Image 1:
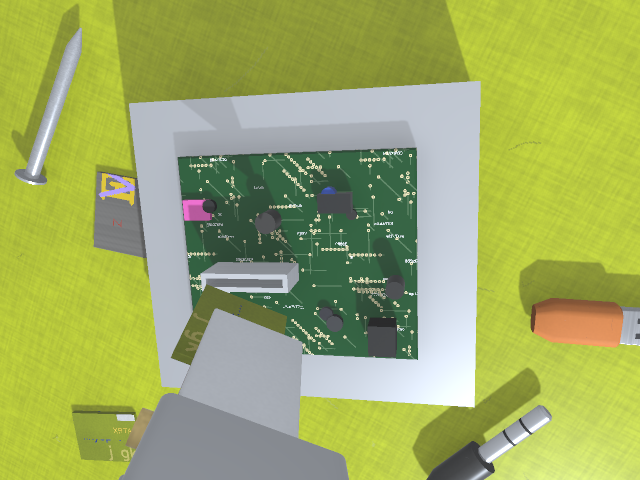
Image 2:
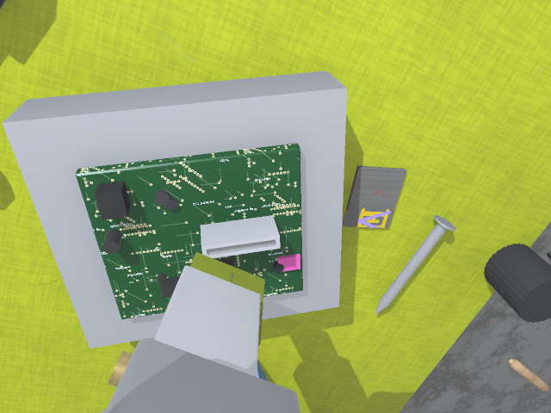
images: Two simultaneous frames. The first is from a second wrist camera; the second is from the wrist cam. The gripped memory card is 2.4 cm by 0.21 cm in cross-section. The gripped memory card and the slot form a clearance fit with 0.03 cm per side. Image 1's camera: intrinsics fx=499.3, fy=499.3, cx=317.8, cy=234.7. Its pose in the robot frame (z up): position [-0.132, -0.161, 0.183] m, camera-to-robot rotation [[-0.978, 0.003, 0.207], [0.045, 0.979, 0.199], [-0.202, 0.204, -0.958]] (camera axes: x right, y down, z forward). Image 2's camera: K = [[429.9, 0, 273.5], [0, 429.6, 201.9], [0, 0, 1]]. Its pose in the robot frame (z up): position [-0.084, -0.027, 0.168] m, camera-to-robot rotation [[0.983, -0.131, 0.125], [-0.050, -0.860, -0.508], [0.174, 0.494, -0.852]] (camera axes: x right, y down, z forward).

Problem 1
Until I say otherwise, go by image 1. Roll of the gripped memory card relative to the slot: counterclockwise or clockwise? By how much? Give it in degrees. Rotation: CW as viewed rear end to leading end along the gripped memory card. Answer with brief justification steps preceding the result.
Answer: Across its leading end, its midline runs from (205, 286) to (285, 318)
Matched to the slot, that would run from (203, 305) to (288, 301)
So it's rolled about 28° clockwise
So: clockwise, 28°
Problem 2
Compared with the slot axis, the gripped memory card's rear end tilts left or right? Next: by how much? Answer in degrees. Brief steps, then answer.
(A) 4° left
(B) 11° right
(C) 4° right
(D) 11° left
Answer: Leading end at (246, 303)
10 mm back along its center line: (240, 321)
If it were straight, that would be at (232, 316)
The difference has a component of 6.8 px right
At about 3.66 px/mm, that's 6.8 / 3.66 = 1.9 mm
Its rear end leans asin(1.9 / 10) = 11° that way, so its leading end points left
So: B
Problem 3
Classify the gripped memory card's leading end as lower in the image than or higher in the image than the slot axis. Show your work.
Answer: Leading end at (246, 303), slot at (243, 283)
Gap along the axis ≈ 12.6 mm
Pushed straight in, it lands at (260, 289)
Its miss has a component of 4.9 px down in the image
Scale that way ≈ 3.16 px/mm
Offset = 4.9 / 3.16 = 1.6 mm
So: lower
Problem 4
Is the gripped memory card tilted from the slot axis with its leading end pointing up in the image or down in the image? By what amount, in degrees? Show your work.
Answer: Leading end at (246, 303)
10 mm back along its center line: (240, 321)
If it were straight, that would be at (232, 316)
The difference has a component of 5.7 px down in the image
At about 3.64 px/mm, that's 5.7 / 3.64 = 1.6 mm
Its rear end leans asin(1.6 / 10) = 9° that way, so its leading end points up in the image
So: up, 9°
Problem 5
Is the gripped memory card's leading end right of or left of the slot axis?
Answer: right
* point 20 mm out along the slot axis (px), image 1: (217, 305)
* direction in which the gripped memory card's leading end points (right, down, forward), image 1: [0.01, -0.36, 0.93]
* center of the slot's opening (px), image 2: (241, 247)
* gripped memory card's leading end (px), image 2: (229, 267)
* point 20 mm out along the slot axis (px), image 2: (248, 284)
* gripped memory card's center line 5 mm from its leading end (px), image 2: (227, 275)
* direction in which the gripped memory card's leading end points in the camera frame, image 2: [0.01, -0.36, 0.93]
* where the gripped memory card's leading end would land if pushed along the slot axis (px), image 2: (226, 245)
